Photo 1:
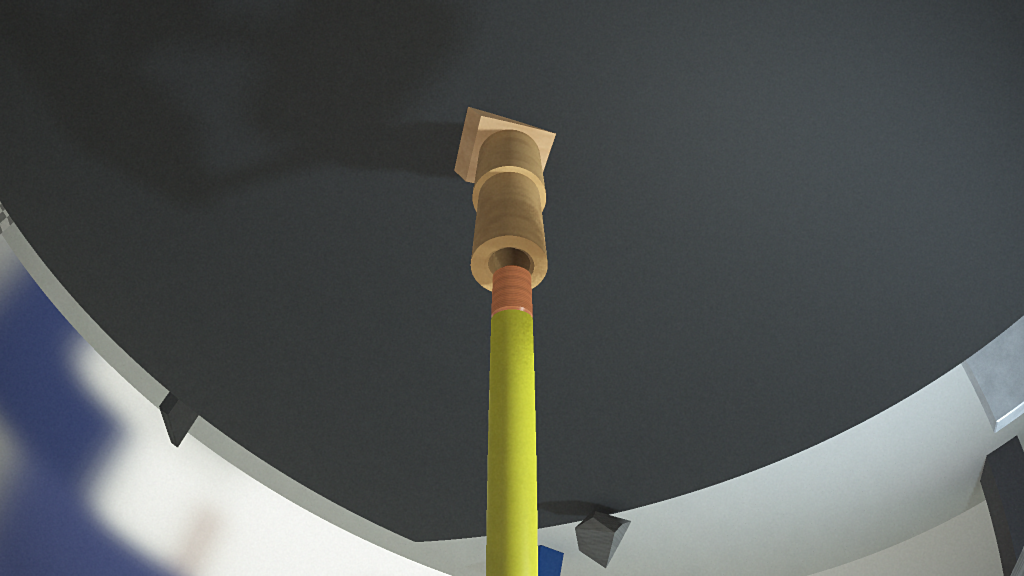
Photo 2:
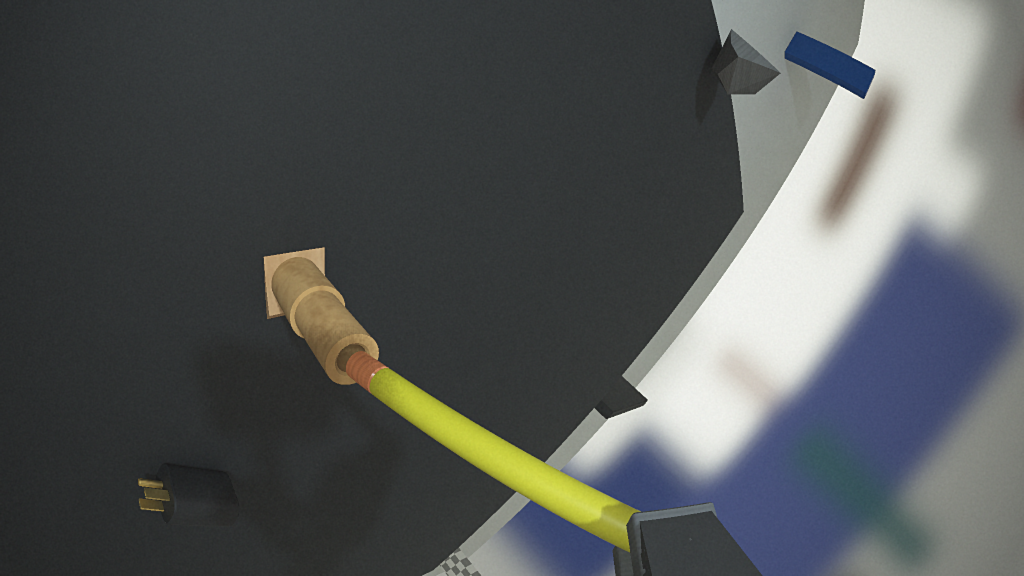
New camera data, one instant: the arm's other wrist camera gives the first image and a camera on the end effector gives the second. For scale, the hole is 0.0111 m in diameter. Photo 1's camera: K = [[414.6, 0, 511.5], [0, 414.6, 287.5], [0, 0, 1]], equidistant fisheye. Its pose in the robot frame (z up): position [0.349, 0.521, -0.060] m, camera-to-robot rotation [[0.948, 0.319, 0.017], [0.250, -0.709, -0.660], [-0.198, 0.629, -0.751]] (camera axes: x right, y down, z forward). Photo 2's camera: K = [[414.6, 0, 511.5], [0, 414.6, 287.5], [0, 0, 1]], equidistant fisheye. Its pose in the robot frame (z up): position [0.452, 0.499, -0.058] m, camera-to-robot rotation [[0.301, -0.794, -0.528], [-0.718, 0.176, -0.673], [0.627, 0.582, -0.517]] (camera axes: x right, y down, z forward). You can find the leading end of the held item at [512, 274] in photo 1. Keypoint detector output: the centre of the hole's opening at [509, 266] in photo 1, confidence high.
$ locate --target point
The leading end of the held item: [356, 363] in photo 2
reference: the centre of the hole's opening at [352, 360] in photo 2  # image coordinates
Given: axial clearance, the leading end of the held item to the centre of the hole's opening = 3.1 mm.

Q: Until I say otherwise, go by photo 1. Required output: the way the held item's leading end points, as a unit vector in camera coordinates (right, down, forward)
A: [0.00, -0.82, 0.58]

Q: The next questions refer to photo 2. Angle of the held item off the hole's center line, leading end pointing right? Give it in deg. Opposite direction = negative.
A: -11

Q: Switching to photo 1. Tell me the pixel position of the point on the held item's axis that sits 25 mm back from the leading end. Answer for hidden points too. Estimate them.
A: [512, 364]

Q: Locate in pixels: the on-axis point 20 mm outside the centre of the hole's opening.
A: [509, 323]

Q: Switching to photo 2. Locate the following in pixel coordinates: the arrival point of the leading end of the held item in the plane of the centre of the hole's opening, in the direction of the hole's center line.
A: [352, 358]

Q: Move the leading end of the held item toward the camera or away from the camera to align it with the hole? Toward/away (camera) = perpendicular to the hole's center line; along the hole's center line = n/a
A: away

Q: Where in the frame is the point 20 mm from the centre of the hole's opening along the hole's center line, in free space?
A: [380, 394]

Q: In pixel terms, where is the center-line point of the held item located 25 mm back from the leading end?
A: [406, 399]

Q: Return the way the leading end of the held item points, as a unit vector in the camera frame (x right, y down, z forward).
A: [-0.81, -0.32, 0.49]

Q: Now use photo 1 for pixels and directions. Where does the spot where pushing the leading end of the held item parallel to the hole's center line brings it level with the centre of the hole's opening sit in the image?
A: [511, 266]
